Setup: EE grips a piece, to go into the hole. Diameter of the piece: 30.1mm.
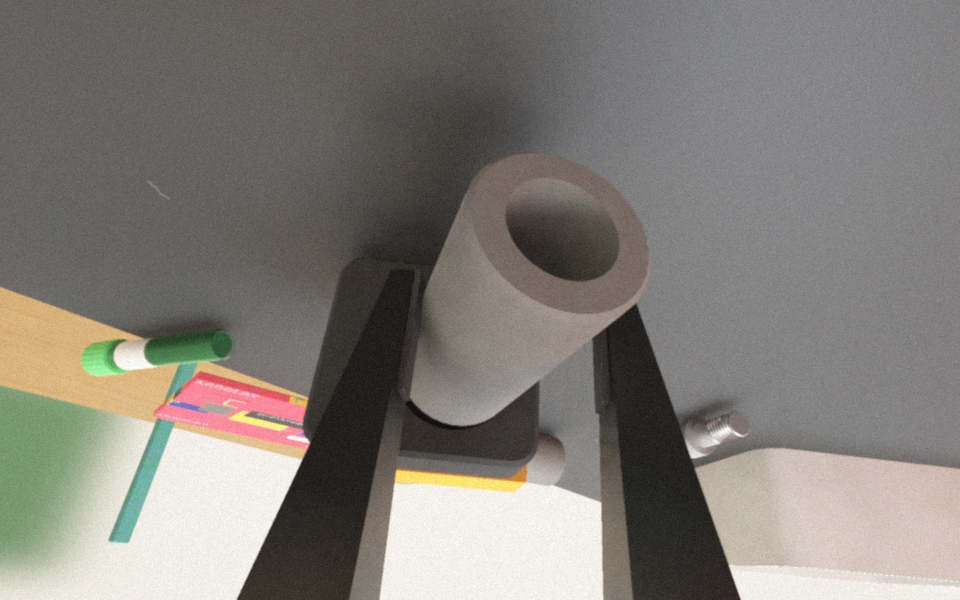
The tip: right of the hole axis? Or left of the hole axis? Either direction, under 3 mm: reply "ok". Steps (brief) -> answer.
Tip at x=459, y=365, hole at x=456, y=369
Gap along the axis ≈ 5.3 mm
Pushed straight in, it lands at x=457, y=372
Its miss has a component of 2.4 px right
Scale that way ≈ 3.84 px/mm
Offset = 2.4 / 3.84 = 0.6 mm
So: ok

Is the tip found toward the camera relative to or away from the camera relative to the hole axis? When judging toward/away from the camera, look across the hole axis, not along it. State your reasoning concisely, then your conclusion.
Tip at x=459, y=365, hole at x=456, y=369
Gap along the axis ≈ 5.3 mm
Pushed straight in, it lands at x=457, y=372
Its miss has a component of 2.8 px toward the camera
Scale that way ≈ 3.63 px/mm
Offset = 2.8 / 3.63 = 0.8 mm
So: Toward

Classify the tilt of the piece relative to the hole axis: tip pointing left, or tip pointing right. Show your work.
Tip at x=459, y=365
50 mm back along its center line: x=538, y=260
If it were straight, that would be at x=479, y=252
The difference has a component of 59.7 px right
At about 6.19 px/mm, that's 59.7 / 6.19 = 9.6 mm
Its rear end leans asin(9.6 / 50) = 11° that way, so its tip points left
So: Left
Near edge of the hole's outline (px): x=445, y=429
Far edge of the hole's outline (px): x=465, y=316
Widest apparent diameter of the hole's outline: 121 px
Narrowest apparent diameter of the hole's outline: 114 px
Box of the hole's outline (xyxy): [394, 315, 515, 430]
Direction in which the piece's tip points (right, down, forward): [-0.29, 0.45, 0.84]
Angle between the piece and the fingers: 91°
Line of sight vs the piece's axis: 25°
